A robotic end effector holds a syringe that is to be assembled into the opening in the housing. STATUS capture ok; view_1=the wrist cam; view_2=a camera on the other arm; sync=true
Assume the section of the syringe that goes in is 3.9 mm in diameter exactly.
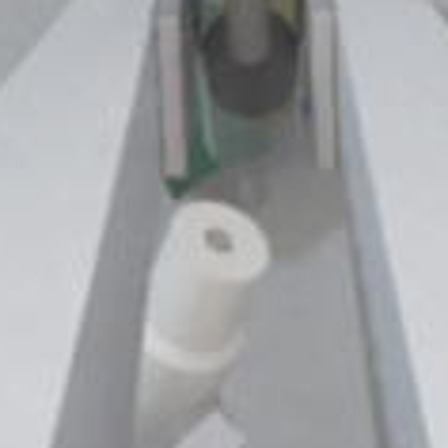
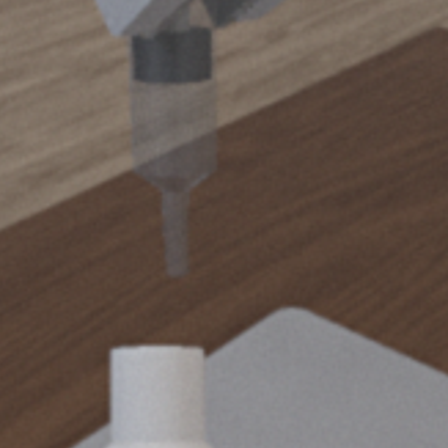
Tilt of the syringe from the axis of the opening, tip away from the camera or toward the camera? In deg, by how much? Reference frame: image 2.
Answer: Away, 28 deg

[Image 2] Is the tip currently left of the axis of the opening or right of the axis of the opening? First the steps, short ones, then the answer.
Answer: Tip at (177, 272), opening at (157, 350)
Gap along the axis ≈ 11.3 mm
Pushed straight in, it lands at (177, 349)
Its miss has a component of 19.9 px right
Scale that way ≈ 6.8 px/mm
Offset = 19.9 / 6.8 = 2.9 mm
=> Right
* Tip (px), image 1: (257, 196)
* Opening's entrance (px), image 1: (220, 240)
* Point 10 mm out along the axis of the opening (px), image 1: (244, 184)
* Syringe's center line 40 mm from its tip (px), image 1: (247, 9)
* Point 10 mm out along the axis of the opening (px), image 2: (157, 283)
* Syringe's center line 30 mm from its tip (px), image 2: (172, 56)
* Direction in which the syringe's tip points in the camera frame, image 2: [0.02, 0.90, 0.44]
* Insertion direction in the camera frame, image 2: [0.01, 1.00, -0.03]
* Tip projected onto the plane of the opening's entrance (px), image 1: (228, 259)

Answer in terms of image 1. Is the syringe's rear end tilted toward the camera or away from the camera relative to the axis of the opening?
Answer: Toward

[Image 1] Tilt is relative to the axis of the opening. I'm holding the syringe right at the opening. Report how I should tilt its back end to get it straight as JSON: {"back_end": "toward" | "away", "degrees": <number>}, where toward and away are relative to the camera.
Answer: {"back_end": "away", "degrees": 25}

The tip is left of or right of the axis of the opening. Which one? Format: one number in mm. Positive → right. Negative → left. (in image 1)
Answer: 2.1
